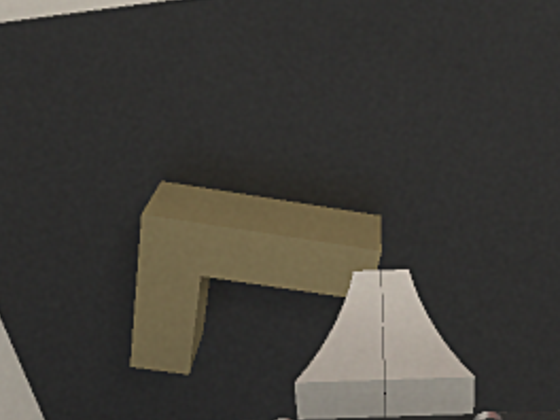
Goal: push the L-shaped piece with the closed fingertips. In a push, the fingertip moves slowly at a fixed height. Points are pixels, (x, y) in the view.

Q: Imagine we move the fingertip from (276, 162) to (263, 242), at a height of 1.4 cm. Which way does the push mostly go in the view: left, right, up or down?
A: down

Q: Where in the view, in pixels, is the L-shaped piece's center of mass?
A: (230, 263)

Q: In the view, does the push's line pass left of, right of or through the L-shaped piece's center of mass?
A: Right of it

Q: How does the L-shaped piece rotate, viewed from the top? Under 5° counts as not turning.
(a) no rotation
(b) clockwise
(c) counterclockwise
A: b
